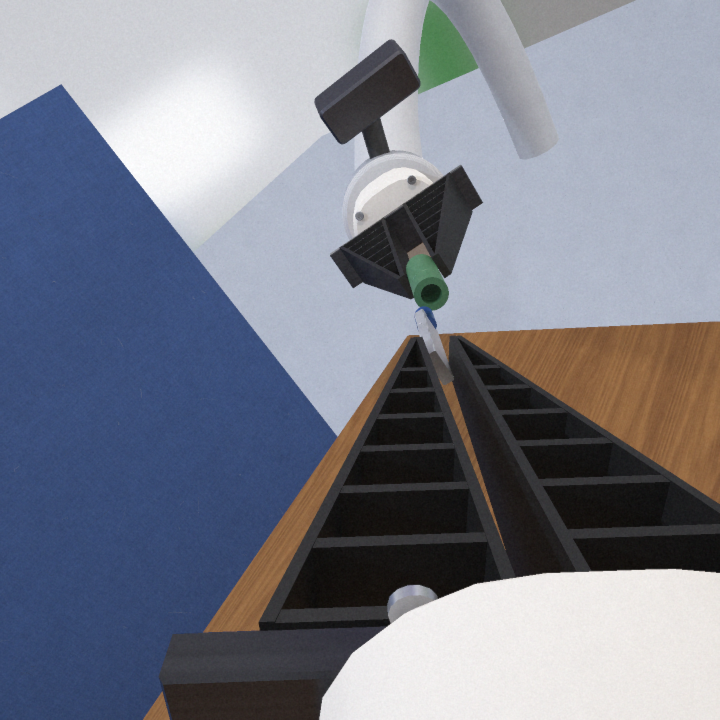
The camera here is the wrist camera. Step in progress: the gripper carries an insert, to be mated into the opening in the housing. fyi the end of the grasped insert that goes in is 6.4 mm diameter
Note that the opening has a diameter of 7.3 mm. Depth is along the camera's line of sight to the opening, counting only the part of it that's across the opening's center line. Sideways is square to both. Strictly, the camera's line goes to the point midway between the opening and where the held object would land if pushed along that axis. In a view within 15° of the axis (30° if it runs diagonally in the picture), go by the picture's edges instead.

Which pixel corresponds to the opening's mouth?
(431, 294)
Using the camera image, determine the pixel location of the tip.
(423, 315)
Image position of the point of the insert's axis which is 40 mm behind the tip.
(435, 355)
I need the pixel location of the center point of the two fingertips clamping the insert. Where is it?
(435, 353)
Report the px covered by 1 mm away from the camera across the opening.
2.7
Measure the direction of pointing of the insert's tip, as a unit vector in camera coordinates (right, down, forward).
[0.02, -0.36, 0.93]
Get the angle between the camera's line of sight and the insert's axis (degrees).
17 deg
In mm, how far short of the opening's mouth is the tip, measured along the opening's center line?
5.0 mm
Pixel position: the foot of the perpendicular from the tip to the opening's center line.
(433, 298)
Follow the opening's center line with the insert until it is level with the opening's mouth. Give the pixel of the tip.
(422, 310)
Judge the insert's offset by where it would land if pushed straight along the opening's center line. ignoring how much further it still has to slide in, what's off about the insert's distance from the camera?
it's too far
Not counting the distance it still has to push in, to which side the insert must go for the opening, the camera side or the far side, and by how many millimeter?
To the camera side, 4.4 mm.
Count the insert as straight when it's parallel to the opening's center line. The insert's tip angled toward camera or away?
away
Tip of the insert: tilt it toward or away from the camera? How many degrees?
Toward, 3°
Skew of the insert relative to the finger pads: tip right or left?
Right
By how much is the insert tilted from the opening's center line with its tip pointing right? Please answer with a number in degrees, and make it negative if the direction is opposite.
0
